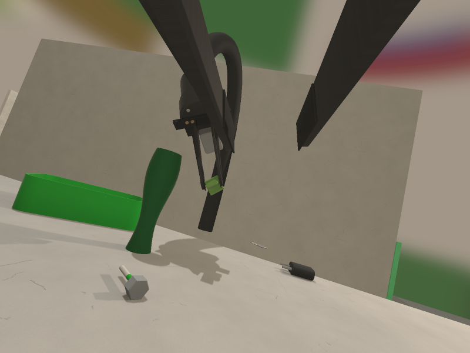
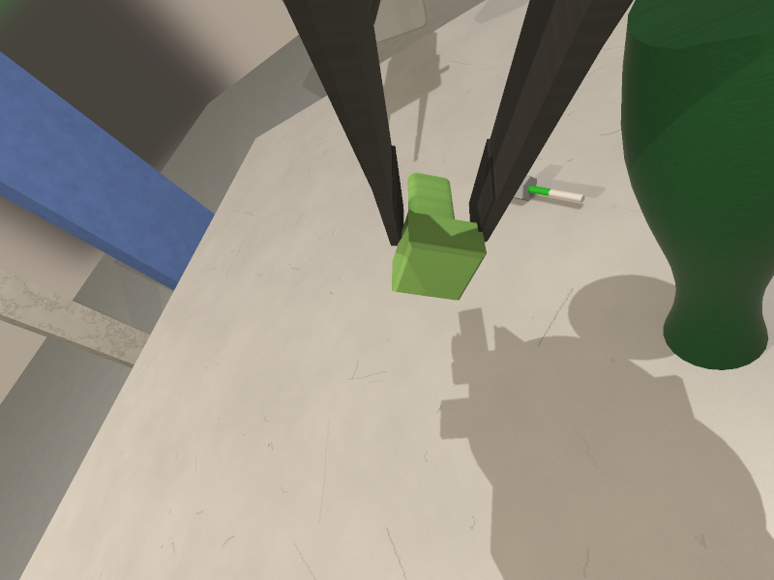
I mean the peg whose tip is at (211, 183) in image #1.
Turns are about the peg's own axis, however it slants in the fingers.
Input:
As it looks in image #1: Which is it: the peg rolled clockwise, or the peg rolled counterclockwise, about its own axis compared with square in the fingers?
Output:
counterclockwise

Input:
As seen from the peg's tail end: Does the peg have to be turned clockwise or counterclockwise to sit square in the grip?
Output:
counterclockwise

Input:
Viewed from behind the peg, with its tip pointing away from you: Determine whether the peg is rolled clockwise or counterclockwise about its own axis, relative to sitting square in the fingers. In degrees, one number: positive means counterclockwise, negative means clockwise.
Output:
-16.6
